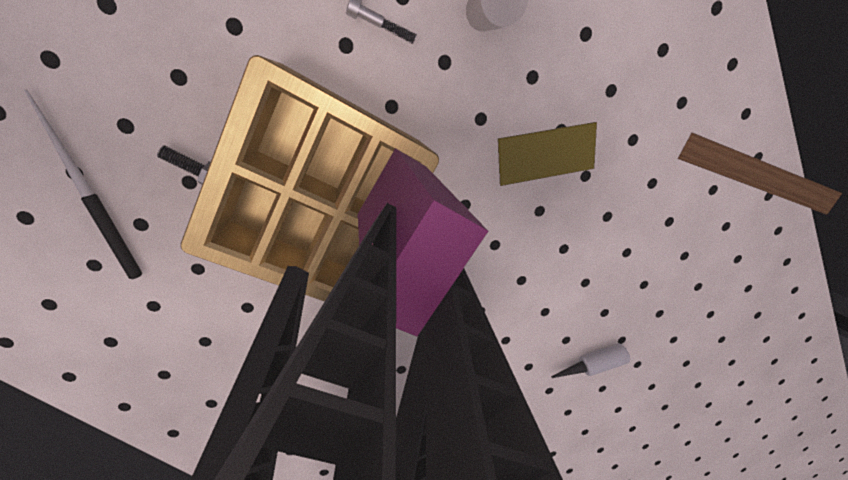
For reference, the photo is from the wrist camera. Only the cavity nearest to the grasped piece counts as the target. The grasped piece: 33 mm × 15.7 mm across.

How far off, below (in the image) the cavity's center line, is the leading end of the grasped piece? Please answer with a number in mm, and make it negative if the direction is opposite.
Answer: -4.5

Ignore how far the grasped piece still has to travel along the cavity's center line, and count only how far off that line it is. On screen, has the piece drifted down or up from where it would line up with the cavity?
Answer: Up
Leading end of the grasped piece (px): [391, 190]
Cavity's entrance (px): [382, 187]
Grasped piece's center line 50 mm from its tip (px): [408, 231]
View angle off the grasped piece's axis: 16°
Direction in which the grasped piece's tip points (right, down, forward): [-0.18, -0.38, 0.91]
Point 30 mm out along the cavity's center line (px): [388, 205]
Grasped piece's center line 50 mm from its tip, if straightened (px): [408, 231]
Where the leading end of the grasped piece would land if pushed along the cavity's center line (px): [387, 178]
